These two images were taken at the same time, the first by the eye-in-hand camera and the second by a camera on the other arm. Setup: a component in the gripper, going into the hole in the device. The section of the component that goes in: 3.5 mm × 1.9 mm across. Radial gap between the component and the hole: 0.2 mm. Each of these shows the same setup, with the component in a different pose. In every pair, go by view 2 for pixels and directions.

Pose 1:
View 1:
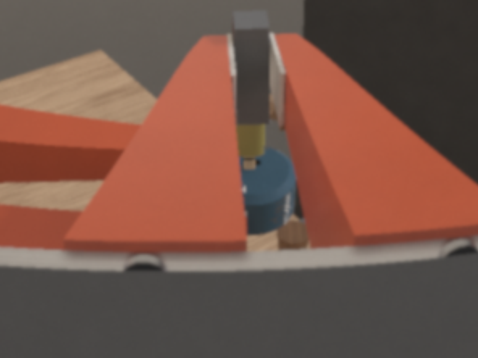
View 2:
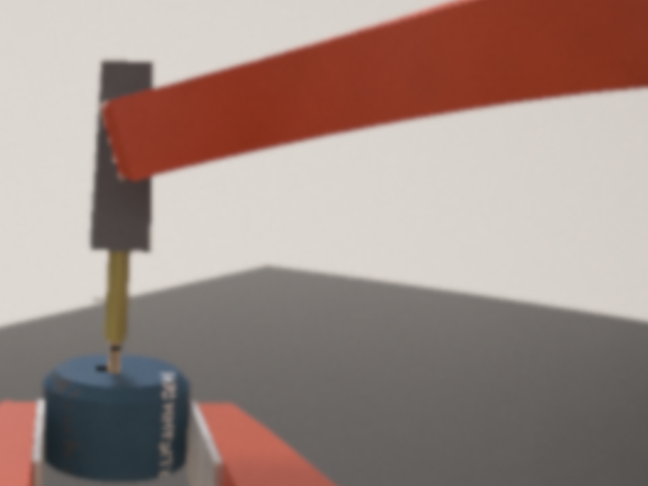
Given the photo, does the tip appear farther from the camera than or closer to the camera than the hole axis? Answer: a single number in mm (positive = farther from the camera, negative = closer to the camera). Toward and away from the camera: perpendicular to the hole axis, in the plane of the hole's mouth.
-1.6

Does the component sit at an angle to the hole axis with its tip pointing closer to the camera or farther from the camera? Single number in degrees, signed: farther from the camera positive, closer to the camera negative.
0

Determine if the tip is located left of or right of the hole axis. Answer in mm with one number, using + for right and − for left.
2.0

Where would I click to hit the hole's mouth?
(102, 368)

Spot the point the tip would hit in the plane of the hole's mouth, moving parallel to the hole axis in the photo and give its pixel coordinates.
(113, 371)

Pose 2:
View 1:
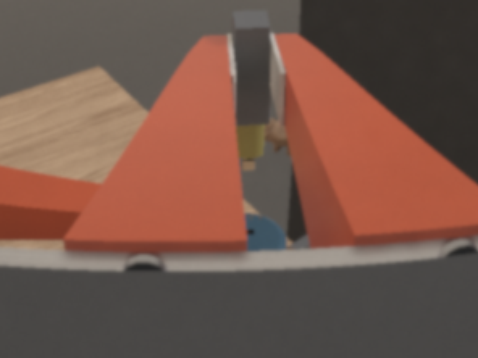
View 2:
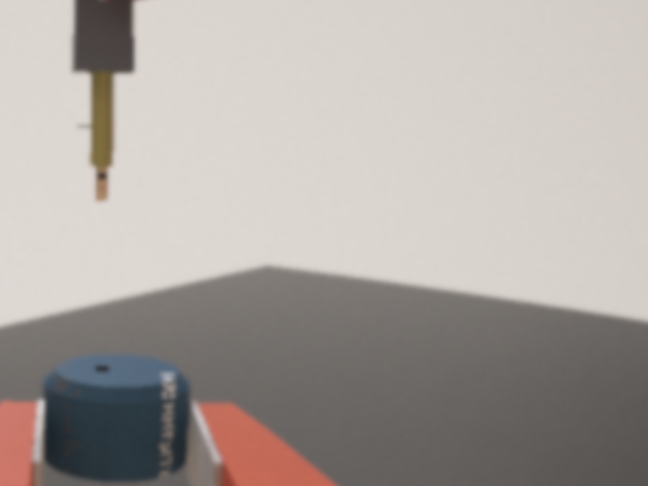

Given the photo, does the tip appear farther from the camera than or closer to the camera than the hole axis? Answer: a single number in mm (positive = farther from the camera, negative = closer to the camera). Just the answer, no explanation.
-0.7

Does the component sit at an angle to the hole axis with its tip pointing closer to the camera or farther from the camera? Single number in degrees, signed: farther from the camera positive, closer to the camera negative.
0

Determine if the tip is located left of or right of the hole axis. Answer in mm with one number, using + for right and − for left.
-0.7

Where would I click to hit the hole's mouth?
(102, 368)

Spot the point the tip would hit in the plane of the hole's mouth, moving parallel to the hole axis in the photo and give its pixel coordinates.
(98, 369)

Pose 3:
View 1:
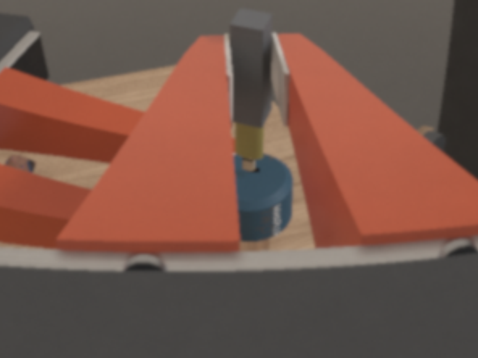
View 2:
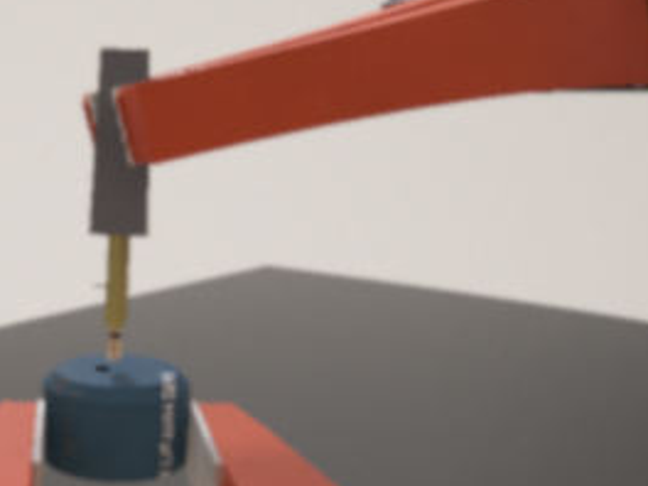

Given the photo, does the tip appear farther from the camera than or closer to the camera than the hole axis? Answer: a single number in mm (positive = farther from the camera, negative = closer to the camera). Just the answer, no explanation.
-0.9

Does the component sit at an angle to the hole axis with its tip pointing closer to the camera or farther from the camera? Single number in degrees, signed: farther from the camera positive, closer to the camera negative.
-4

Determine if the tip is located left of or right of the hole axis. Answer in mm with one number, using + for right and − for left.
2.0

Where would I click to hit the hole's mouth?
(102, 368)

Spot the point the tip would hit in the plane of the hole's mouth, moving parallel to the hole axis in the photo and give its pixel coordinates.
(113, 370)

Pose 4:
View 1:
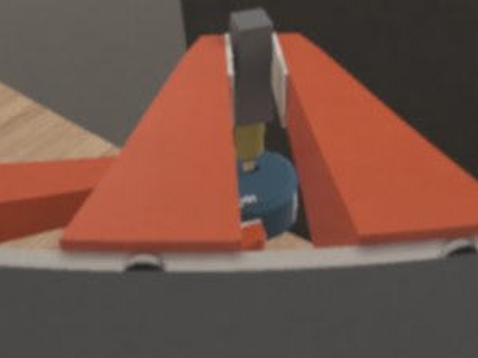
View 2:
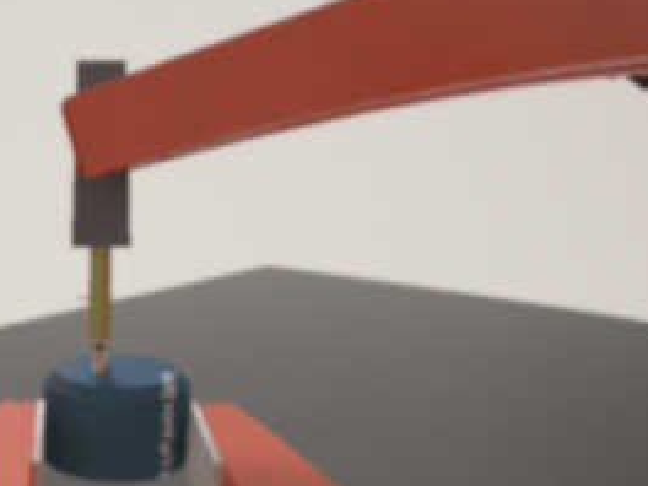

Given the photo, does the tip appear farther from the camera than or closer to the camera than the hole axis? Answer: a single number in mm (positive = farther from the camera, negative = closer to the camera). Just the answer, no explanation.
-1.2

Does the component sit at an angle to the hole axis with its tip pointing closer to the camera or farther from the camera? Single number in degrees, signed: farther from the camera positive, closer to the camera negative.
-3

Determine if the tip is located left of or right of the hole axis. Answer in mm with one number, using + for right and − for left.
-0.6

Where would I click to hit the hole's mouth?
(102, 368)

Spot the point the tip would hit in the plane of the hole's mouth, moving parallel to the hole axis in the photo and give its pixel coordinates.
(99, 370)

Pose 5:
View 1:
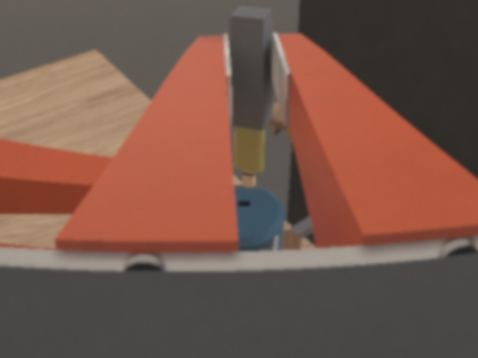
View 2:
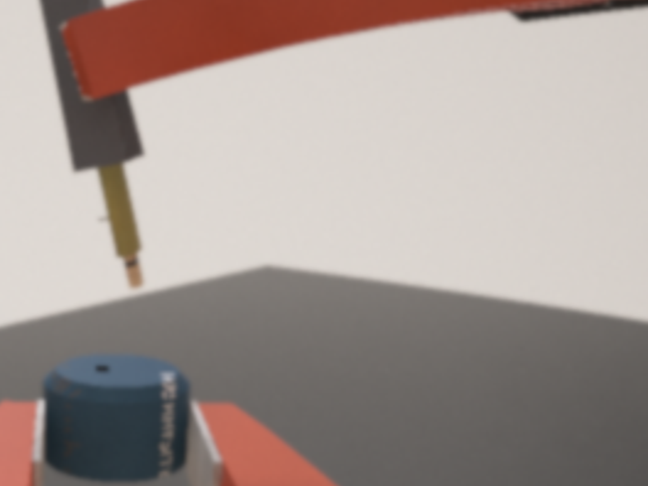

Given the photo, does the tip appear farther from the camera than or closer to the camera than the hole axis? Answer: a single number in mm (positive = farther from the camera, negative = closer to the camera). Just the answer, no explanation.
1.1

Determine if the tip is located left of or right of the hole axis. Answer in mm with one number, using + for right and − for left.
5.6

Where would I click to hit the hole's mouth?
(102, 368)

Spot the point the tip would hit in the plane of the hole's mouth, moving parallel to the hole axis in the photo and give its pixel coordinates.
(134, 368)
